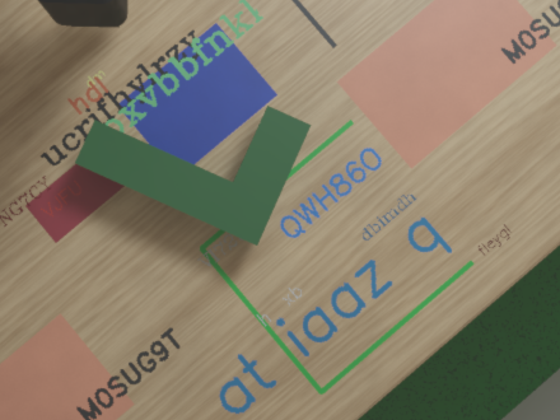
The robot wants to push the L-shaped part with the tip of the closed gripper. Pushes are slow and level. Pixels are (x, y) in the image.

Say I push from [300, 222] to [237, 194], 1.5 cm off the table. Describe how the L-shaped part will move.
It slides along with almost no turn.
